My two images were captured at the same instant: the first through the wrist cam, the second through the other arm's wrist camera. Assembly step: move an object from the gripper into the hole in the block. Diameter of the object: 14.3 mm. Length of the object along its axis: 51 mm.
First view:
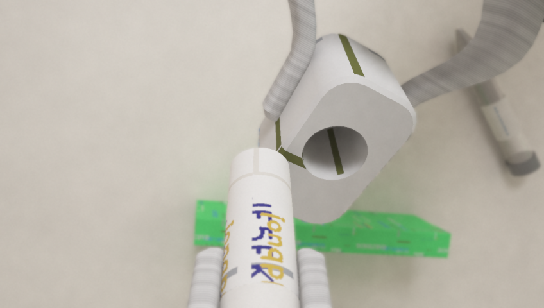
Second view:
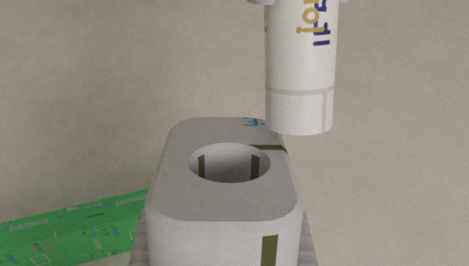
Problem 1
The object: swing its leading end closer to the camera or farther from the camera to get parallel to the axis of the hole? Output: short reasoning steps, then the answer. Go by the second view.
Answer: Leading end at [298, 125]
20 mm back along its center line: [300, 30]
If it were straight, that would be at [307, 31]
The difference has a component of 1.4 px farther from the camera
At about 0.88 px/mm, that's 1.4 / 0.88 = 1.6 mm
Its back end leans asin(1.6 / 20) = 5° that way, so its leading end points closer to the camera
=> Farther

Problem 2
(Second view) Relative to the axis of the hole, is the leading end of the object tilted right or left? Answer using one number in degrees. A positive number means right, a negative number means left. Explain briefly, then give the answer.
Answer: Leading end at [298, 125]
20 mm back along its center line: [300, 30]
If it were straight, that would be at [307, 31]
The difference has a component of 6.6 px left
At about 5.13 px/mm, that's 6.6 / 5.13 = 1.3 mm
Its back end leans asin(1.3 / 20) = 4° that way, so its leading end points right
=> 4

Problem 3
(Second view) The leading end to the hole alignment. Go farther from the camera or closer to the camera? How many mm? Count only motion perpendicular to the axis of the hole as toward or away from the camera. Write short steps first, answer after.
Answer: The second view: leading end at [298, 125], hole at [229, 160]
The first view: leading end at [259, 169], hole at [334, 154]
Let g be the gap along the axis, d the offset away from the second view's camera, and s the offset to the right in the second view
s ≈ 13.6 mm
In the second view it looks 7.8 mm out along the axis: 0.88 g + 0.48 d - 0.05 s = 7.8
In the first view it looks -18.2 mm across the axis (right is positive): -0.78 d - 0.62 s = -18.2
Solving: g = 2.8 mm, d = 12.5 mm
=> 12.5 mm closer
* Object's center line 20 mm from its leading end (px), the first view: [259, 235]
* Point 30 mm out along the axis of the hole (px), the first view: [356, 246]
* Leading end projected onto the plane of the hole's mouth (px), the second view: [296, 137]
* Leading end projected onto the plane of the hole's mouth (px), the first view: [259, 162]
